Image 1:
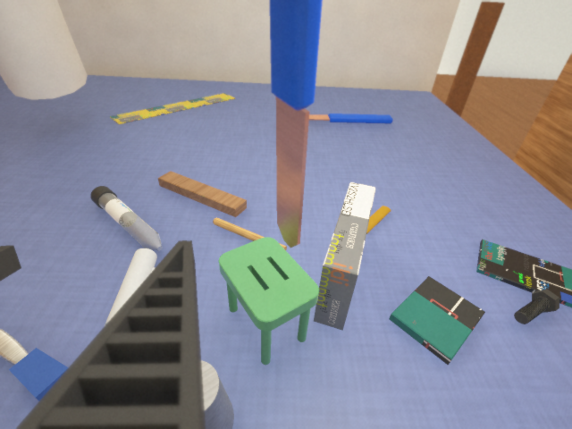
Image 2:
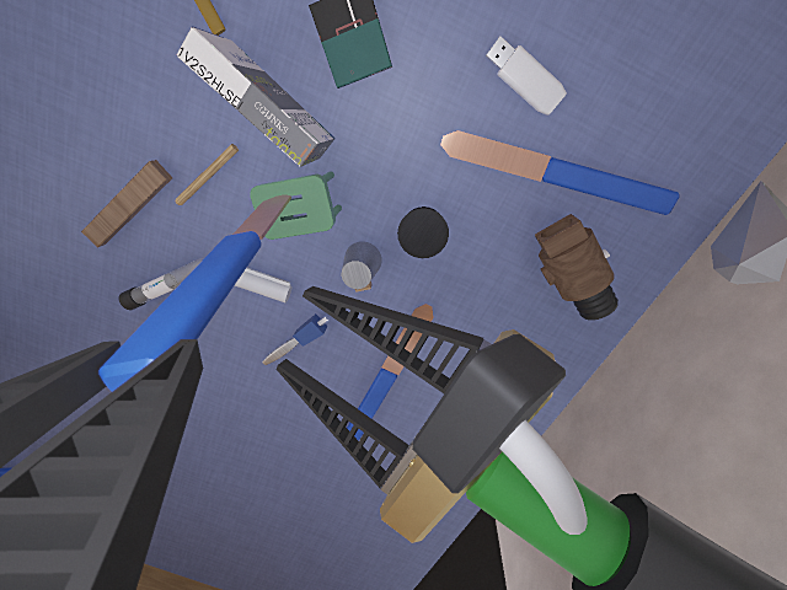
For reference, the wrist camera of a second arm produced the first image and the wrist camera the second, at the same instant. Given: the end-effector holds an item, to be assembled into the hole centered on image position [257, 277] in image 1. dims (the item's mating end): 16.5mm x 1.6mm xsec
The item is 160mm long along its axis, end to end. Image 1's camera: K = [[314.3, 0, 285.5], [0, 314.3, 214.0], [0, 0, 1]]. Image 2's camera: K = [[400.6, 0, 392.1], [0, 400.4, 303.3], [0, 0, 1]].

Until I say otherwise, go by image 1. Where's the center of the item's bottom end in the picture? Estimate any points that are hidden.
(287, 244)
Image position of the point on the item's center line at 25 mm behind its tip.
(288, 206)
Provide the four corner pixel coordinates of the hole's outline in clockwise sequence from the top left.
(246, 266), (251, 264), (269, 288), (264, 290)
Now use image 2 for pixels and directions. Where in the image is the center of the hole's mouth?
(293, 217)
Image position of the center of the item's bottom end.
(280, 196)
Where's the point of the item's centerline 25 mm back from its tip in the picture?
(269, 208)
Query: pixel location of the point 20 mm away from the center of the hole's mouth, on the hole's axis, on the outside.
(283, 225)
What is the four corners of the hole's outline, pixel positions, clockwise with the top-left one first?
(280, 217), (306, 212), (307, 216), (281, 221)
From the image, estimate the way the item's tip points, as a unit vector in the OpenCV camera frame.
[-0.02, -0.50, 0.86]
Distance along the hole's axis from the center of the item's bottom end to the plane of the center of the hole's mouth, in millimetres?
15.4 mm
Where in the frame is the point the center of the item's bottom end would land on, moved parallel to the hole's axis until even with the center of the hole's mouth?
(288, 191)
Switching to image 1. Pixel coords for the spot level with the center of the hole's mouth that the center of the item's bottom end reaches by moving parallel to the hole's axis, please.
(286, 266)
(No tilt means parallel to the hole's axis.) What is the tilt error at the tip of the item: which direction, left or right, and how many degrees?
Right, 2°
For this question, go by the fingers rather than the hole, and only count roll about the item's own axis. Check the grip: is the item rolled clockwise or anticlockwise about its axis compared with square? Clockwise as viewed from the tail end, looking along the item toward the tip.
Anticlockwise
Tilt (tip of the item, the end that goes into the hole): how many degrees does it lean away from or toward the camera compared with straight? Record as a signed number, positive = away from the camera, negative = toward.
7°
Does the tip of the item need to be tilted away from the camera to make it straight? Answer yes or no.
no
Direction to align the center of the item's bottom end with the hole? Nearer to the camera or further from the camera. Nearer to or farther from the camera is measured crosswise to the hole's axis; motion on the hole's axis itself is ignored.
Nearer
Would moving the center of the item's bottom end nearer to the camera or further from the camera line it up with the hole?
Nearer
